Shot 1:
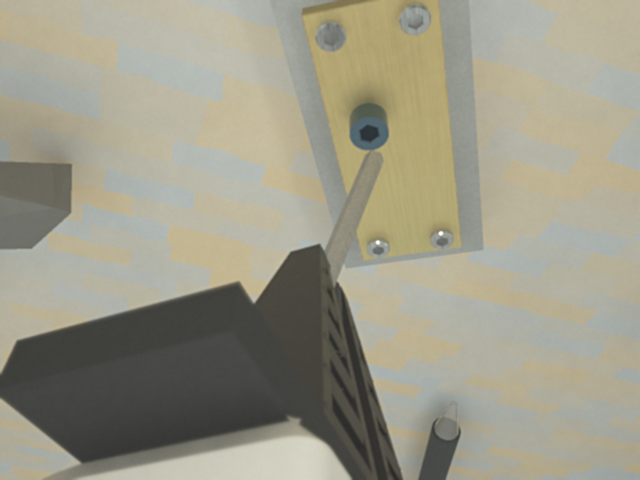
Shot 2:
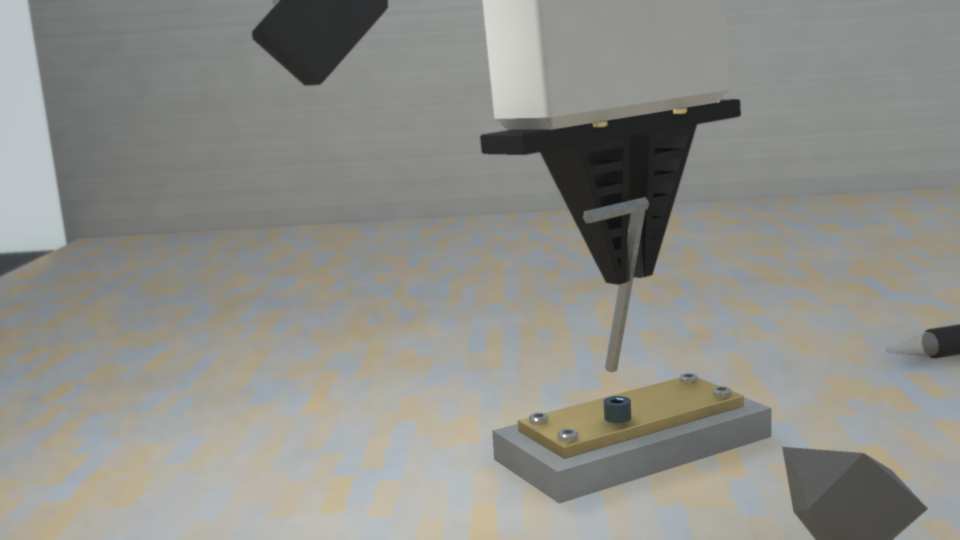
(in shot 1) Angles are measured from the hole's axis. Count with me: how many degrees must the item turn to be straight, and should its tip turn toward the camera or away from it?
2.7 degrees, away from the camera.
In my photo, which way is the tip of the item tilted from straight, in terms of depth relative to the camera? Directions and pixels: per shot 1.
Toward the camera
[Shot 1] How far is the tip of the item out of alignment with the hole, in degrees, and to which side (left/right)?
16.6 degrees, right
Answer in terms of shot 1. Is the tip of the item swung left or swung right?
It's swung right.
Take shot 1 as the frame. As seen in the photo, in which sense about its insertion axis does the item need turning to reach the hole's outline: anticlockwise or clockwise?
clockwise
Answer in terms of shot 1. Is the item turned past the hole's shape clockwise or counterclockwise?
counterclockwise
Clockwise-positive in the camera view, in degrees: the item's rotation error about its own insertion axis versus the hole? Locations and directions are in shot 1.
-7.3°
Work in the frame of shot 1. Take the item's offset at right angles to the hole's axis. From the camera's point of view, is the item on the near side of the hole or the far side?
The near side.
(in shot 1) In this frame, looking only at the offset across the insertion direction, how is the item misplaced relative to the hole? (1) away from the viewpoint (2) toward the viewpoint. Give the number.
2
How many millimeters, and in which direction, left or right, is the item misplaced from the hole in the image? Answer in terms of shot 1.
1.1 mm, right
